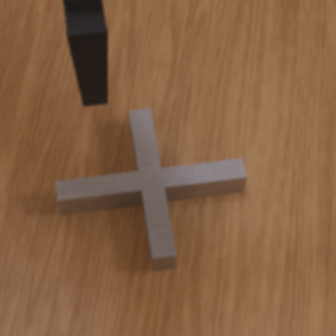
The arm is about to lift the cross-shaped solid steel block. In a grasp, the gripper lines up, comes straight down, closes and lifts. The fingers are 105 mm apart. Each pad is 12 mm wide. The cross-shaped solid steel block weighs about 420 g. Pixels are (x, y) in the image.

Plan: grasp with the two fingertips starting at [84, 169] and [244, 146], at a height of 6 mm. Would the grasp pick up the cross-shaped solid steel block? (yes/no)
yes
